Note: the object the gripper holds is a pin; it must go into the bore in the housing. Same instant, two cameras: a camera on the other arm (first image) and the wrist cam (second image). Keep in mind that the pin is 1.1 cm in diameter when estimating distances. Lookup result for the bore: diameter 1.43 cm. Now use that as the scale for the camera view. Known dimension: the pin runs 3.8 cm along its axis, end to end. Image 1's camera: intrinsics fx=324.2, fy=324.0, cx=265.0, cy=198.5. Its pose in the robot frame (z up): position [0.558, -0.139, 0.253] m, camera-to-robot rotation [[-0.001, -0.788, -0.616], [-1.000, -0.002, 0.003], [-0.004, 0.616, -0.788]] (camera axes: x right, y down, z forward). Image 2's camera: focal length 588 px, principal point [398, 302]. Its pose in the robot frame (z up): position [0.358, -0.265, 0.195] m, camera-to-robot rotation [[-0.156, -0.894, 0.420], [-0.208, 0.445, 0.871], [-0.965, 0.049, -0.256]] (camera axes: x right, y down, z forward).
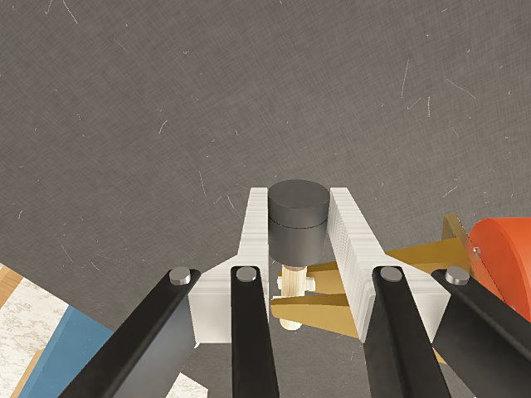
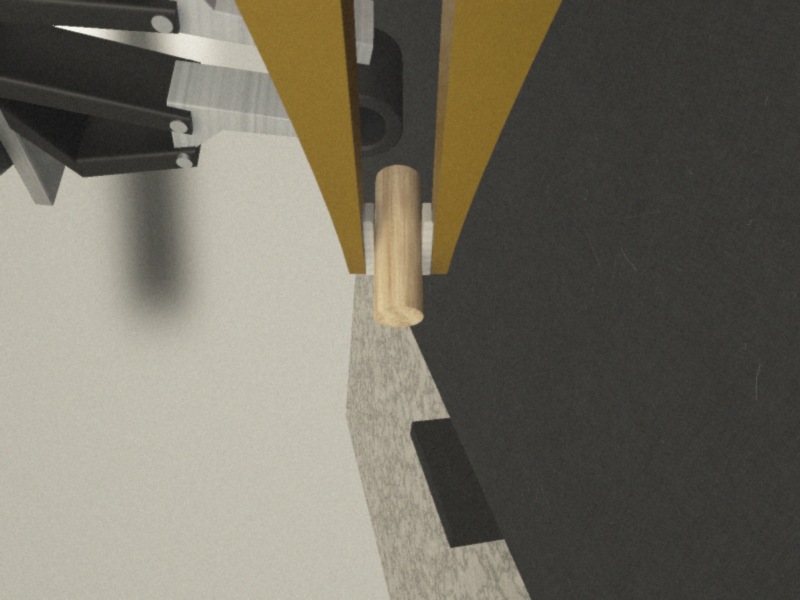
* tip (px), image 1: [294, 263]
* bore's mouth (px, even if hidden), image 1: [295, 249]
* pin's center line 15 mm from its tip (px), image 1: [293, 287]
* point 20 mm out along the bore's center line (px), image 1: [293, 286]
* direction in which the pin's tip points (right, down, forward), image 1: [0.01, -0.87, -0.49]
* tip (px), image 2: [397, 179]
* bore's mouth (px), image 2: [359, 129]
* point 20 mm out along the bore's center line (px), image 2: [357, 191]
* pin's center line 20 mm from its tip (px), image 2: [398, 248]
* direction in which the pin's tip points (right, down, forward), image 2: [0.00, -0.89, 0.45]
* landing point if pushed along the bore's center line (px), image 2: [397, 132]
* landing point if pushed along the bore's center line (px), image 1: [296, 234]
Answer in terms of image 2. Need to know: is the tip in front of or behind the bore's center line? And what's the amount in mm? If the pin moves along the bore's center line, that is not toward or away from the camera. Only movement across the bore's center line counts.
0.6 mm behind
